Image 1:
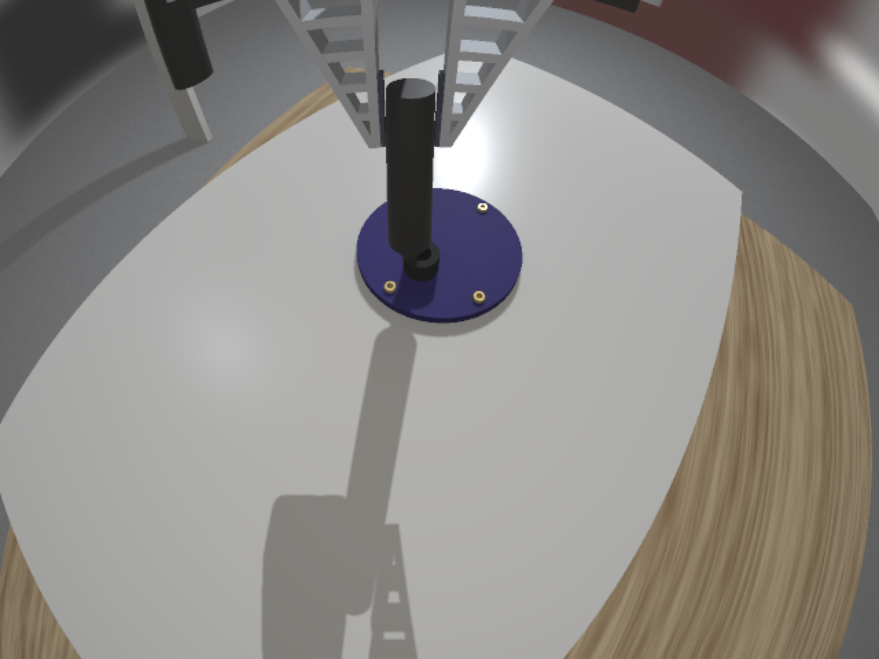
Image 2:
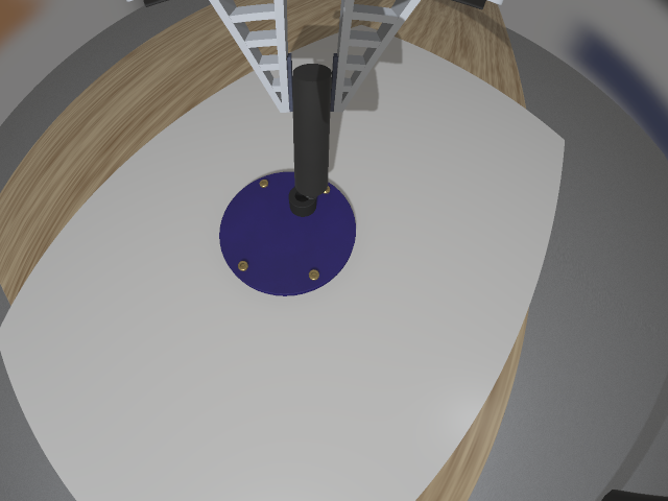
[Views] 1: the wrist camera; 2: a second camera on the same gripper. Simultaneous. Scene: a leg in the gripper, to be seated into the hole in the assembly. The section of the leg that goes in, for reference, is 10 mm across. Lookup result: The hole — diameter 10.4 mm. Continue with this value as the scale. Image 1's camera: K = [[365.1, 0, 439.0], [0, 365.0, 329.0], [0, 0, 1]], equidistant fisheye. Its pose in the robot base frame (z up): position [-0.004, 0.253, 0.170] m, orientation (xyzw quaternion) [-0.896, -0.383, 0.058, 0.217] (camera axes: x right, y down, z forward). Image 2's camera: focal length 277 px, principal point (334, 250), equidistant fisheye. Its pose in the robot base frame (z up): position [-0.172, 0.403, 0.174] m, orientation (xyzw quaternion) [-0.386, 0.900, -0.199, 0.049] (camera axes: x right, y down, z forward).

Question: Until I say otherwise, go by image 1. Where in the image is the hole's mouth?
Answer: (421, 252)
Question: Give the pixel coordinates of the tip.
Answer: (409, 252)
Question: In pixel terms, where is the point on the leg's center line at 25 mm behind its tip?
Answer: (409, 219)
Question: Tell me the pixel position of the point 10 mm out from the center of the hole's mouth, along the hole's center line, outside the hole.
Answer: (422, 240)
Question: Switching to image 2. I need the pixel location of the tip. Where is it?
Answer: (311, 193)
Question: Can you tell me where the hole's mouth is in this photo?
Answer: (302, 195)
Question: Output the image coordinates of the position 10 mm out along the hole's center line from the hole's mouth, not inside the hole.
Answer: (302, 186)
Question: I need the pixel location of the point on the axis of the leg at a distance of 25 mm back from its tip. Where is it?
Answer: (311, 170)
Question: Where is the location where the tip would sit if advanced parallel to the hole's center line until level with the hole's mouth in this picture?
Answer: (311, 194)
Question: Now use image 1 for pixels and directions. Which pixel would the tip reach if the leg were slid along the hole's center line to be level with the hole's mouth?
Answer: (409, 254)
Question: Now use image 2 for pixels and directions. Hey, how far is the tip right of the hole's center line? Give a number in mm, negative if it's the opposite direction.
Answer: +6.1
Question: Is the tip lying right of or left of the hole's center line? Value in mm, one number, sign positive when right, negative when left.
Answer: +6.1
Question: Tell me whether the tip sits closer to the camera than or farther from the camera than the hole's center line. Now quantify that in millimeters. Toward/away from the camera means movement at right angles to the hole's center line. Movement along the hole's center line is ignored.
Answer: 0.5 mm farther
